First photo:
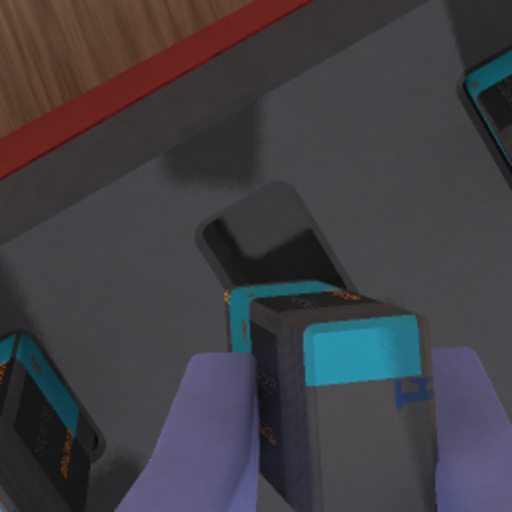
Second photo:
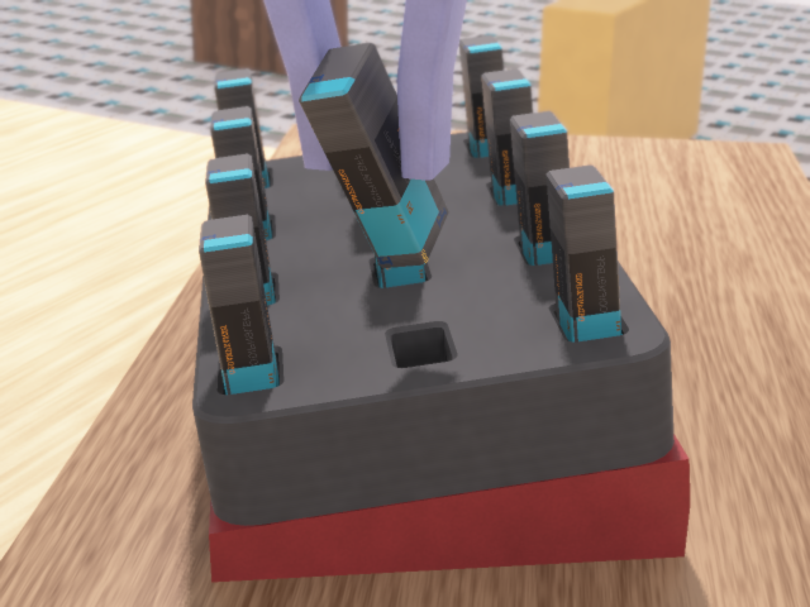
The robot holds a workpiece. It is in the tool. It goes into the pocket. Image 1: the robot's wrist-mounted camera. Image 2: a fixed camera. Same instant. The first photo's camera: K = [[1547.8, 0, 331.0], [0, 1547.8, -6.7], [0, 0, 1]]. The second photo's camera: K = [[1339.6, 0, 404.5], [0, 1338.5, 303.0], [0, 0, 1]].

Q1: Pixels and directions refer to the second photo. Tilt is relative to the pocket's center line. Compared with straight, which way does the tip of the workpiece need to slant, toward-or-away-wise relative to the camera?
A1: Toward the camera
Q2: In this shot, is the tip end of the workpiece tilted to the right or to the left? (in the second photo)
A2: It's tilted to the right.
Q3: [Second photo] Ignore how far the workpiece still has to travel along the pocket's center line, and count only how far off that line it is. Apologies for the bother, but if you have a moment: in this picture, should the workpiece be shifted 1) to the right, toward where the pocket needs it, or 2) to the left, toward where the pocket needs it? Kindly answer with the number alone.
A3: 2
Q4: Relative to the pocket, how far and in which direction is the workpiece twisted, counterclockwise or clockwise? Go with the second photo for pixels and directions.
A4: It's twisted 29° clockwise.
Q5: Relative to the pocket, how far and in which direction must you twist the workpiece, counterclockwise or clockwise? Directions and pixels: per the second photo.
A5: Twist it 29° counterclockwise.
